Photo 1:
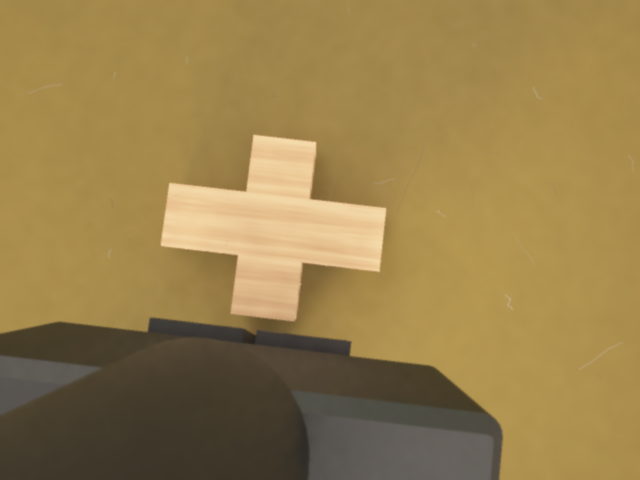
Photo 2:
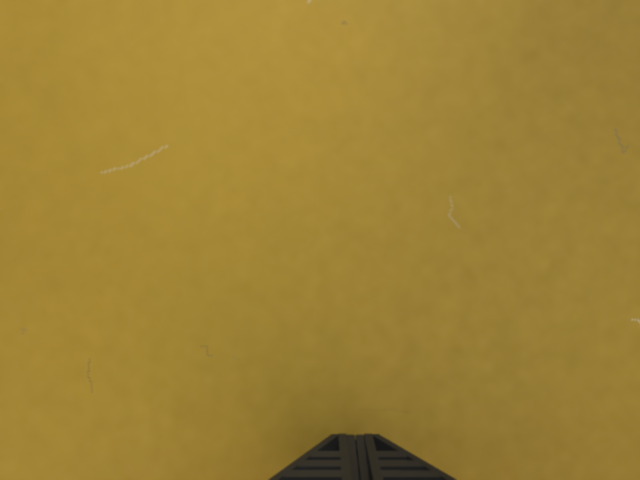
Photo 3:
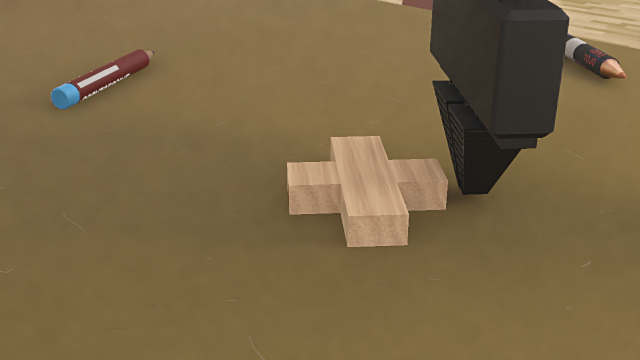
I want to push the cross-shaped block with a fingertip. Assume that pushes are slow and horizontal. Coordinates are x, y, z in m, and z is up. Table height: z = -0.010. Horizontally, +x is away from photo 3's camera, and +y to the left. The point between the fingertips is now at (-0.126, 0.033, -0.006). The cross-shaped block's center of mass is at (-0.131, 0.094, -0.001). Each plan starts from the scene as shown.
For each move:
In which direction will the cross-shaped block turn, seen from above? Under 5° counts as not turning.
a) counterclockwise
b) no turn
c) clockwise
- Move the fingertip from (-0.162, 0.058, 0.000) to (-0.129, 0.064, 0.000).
a
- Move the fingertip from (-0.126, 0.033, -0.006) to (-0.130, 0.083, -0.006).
b
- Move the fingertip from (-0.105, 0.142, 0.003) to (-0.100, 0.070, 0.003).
c
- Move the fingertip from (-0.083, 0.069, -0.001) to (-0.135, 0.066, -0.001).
c
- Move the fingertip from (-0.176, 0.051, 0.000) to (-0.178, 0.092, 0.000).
c
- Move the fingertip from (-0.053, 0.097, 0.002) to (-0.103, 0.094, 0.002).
b
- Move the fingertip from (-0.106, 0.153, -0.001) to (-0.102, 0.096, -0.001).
c
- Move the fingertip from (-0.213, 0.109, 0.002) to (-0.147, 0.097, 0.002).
b
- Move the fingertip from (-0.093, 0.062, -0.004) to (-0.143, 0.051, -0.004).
c
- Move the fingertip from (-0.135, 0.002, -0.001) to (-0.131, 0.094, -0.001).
b
